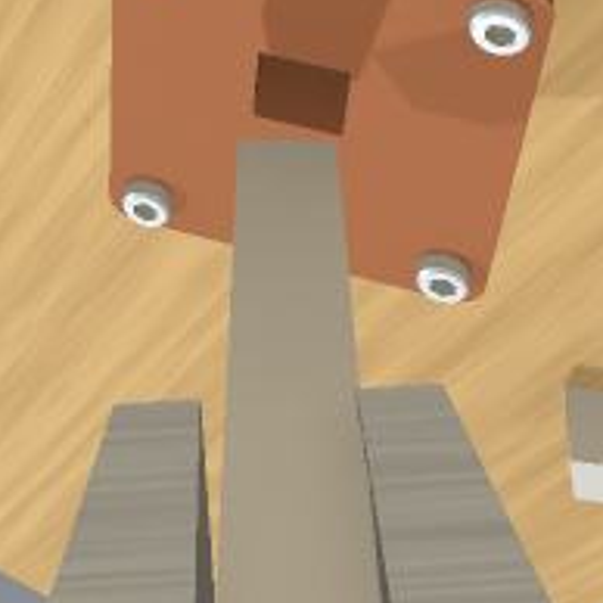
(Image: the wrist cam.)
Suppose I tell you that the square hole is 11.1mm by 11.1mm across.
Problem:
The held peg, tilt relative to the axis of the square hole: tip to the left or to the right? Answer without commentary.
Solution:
left

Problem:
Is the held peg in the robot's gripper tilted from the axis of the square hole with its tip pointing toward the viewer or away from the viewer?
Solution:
away

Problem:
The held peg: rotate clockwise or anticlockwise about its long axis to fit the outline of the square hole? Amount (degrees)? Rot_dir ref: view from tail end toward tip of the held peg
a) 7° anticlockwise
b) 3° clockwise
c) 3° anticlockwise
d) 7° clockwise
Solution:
d
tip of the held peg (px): (287, 186)
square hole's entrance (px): (300, 94)
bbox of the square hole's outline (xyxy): [252, 52, 351, 136]
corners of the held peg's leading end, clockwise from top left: (238, 137), (335, 139), (336, 235), (239, 232)
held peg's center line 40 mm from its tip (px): (296, 559)
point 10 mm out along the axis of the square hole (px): (288, 175)
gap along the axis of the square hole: 11.3 mm
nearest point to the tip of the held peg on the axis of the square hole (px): (287, 187)
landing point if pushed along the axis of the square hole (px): (301, 94)
